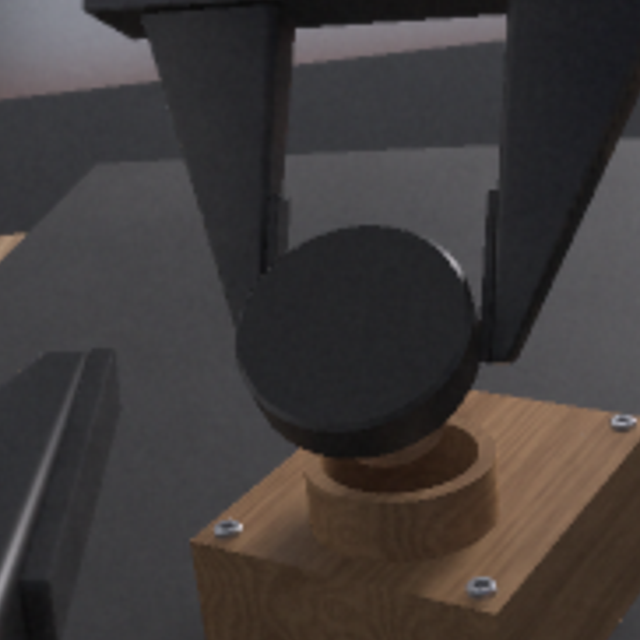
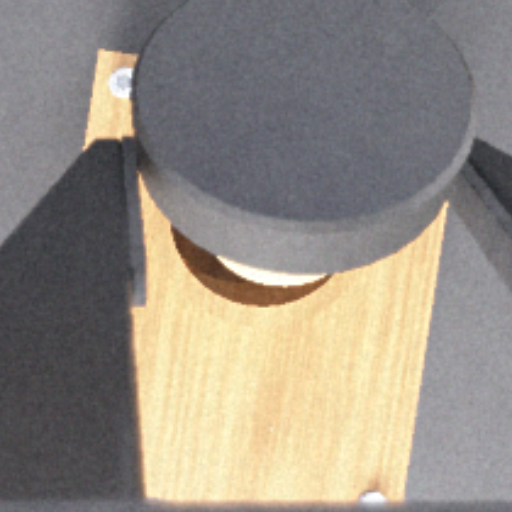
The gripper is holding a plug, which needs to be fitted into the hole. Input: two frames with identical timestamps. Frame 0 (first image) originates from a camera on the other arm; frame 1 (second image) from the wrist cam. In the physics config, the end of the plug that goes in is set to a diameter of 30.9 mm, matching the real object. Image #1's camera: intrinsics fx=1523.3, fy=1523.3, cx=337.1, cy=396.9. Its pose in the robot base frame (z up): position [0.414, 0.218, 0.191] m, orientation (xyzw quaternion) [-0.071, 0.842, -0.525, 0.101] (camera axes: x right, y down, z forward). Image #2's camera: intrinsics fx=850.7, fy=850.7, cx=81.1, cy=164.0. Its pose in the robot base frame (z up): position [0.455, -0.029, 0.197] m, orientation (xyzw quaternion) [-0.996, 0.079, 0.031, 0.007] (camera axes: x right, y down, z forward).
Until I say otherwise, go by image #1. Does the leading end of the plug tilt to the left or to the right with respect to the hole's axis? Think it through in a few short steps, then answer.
Leading end at x=390, y=411
30 mm back along its center line: x=354, y=330
If it were straight, that would be at x=377, y=267
The difference has a component of 27.6 px to the left
At about 5.51 px/mm, that's 27.6 / 5.51 = 5.0 mm
Its tail end leans asin(5.0 / 30) = 10° that way, so its leading end points to the right
So: right
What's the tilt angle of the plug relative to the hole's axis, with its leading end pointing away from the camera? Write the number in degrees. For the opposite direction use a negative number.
33
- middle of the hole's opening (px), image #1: x=399, y=454
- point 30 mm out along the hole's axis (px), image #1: x=387, y=313
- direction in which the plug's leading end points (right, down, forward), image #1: [0.24, 0.49, 0.84]
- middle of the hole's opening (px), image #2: x=262, y=214
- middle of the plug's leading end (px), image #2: x=277, y=217
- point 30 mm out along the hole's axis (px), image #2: x=295, y=226
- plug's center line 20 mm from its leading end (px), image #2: x=289, y=143
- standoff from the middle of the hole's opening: 9.2 mm
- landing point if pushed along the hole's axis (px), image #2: x=268, y=214
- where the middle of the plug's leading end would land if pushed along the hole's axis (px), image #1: x=394, y=453
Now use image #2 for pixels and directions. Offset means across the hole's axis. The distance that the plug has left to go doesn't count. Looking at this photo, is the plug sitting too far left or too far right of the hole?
It's sitting too far right.
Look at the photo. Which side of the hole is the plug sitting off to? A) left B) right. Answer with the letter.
B
